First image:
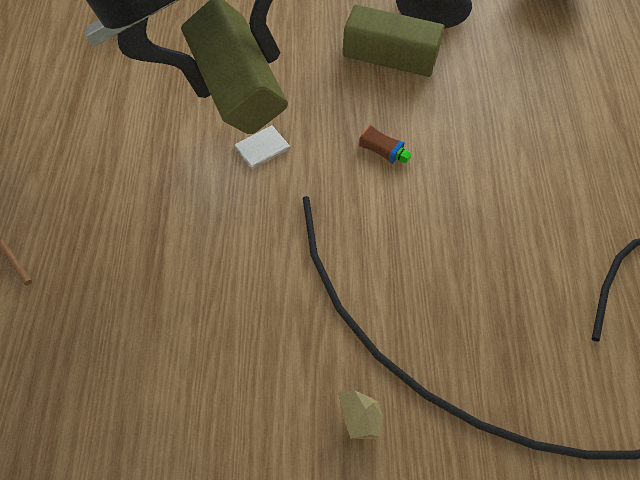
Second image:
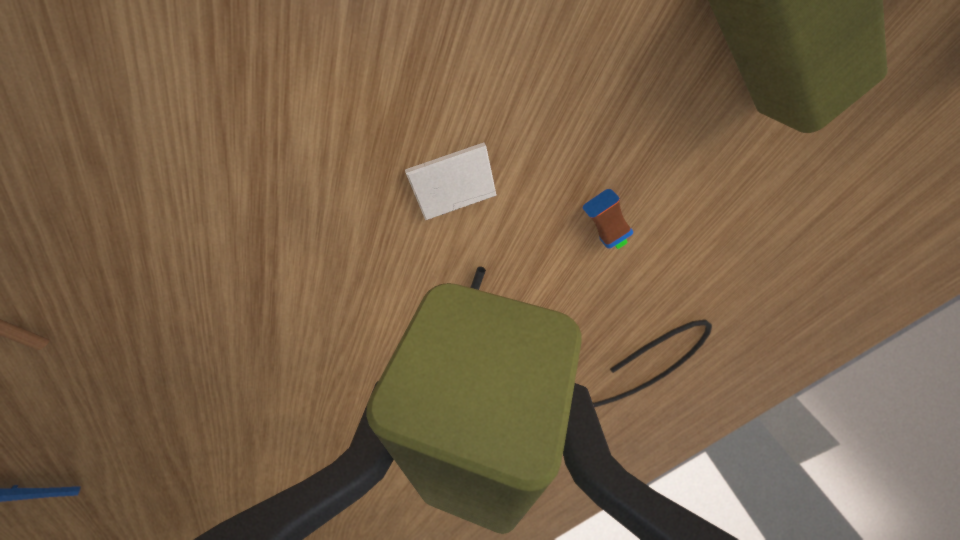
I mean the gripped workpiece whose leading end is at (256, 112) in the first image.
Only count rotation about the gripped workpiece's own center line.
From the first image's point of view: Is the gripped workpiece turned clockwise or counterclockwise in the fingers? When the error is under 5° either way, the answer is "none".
Counterclockwise
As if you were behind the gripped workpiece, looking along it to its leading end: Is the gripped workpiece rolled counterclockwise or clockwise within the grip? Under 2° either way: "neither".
Clockwise
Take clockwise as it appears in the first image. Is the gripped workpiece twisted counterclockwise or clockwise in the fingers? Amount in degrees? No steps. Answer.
Counterclockwise, 17°
